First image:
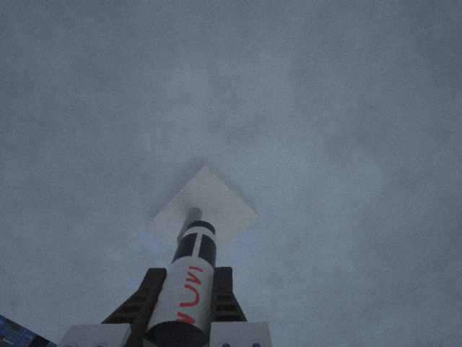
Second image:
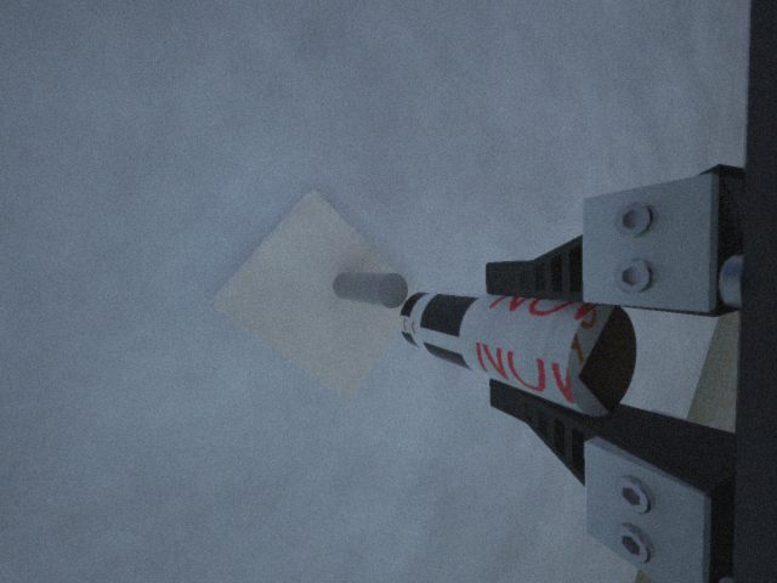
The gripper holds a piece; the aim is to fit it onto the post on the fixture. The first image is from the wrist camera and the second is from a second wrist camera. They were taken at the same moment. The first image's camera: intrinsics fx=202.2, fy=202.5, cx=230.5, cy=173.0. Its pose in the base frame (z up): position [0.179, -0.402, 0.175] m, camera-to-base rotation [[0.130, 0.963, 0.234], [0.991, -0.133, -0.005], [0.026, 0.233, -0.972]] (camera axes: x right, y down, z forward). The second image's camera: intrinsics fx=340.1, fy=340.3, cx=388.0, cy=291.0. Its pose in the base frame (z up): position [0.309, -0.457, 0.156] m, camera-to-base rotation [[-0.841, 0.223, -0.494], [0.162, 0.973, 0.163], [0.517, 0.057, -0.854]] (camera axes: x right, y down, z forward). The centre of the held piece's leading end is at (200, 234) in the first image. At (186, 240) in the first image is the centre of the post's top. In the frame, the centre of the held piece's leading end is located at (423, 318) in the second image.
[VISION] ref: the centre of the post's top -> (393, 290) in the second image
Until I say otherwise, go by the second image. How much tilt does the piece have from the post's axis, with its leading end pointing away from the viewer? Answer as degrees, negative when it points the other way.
+4
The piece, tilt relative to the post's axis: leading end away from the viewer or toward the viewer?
away
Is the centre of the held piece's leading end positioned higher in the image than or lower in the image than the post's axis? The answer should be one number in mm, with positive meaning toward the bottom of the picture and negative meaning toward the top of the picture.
+8
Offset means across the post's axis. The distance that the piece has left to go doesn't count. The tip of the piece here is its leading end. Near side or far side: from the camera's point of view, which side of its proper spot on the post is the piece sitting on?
Far side
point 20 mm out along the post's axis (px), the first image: (179, 260)
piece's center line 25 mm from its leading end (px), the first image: (194, 262)
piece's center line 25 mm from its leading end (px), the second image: (470, 329)
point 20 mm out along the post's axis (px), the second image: (428, 294)
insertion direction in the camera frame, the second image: [-0.52, -0.06, 0.85]
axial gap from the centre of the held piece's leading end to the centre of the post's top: 6 mm
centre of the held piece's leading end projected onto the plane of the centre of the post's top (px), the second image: (413, 316)
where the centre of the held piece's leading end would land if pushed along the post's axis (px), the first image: (201, 229)
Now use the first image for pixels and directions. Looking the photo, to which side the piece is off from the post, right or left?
Right
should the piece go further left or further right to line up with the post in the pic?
further left
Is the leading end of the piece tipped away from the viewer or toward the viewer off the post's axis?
toward
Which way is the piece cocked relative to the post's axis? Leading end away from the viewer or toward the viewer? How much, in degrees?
4 degrees toward
